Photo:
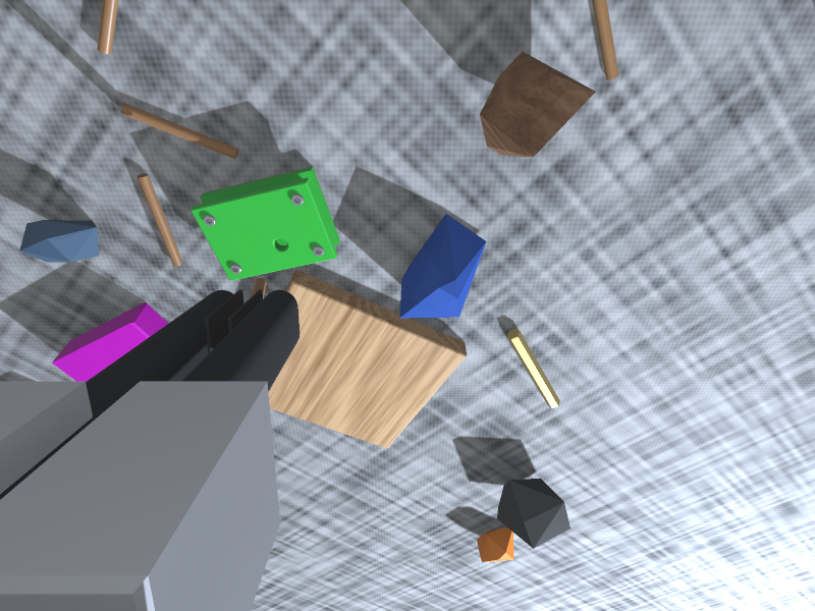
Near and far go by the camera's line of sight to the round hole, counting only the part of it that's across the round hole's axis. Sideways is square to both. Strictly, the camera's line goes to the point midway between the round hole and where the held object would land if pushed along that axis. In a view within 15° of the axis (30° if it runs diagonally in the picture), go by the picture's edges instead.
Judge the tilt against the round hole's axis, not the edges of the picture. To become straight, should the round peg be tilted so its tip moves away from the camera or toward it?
It should be tilted so its tip moves toward the camera.
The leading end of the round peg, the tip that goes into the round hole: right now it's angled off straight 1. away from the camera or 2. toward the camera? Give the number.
1
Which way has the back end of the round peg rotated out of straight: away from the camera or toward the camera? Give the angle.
Toward the camera, 10°
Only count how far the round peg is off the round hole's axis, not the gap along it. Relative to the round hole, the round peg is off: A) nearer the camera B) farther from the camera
B
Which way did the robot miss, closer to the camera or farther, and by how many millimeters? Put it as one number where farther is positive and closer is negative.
+5.1 mm
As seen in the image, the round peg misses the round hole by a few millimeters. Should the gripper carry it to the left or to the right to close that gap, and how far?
To the right, 1.6 mm
